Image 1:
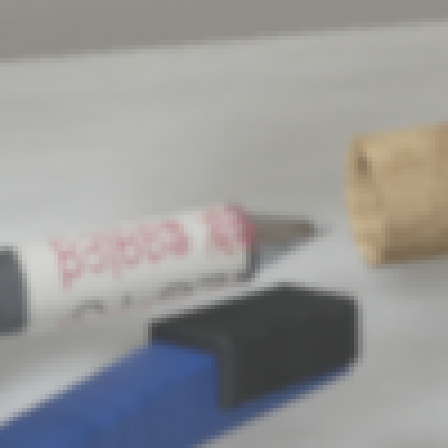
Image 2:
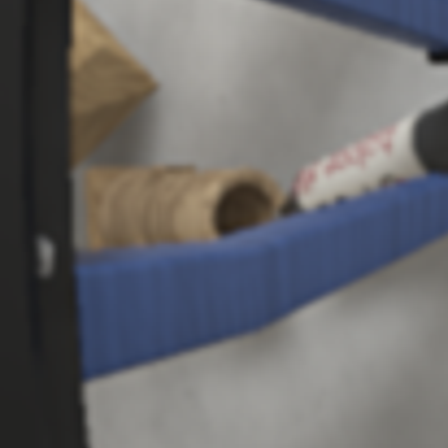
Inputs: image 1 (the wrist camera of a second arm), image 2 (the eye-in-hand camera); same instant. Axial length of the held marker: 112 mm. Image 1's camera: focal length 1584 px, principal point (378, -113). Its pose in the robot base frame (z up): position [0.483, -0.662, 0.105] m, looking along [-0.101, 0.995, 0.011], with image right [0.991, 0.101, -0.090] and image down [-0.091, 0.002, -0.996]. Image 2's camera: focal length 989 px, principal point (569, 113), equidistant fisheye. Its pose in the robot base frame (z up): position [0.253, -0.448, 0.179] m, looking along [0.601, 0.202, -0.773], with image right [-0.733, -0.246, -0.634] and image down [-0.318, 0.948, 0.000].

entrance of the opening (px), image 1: (362, 202)
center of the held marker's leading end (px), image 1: (331, 225)
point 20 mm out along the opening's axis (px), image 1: (262, 216)
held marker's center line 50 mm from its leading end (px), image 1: (84, 275)
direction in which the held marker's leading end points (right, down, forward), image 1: [0.86, -0.07, 0.51]
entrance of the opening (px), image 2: (249, 219)
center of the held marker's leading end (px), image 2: (275, 217)
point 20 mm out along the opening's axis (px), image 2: (294, 220)
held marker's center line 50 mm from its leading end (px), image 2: (400, 161)
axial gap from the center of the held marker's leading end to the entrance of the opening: 6.7 mm
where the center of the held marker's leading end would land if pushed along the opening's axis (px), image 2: (261, 216)
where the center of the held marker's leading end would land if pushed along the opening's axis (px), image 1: (365, 220)

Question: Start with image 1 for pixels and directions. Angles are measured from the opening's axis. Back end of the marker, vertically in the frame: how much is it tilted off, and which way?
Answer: 2.3°, down

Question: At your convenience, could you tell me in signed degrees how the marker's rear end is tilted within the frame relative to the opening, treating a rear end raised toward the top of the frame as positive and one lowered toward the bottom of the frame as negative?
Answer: -2.3°

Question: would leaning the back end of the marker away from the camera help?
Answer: yes

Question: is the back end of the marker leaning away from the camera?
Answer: no
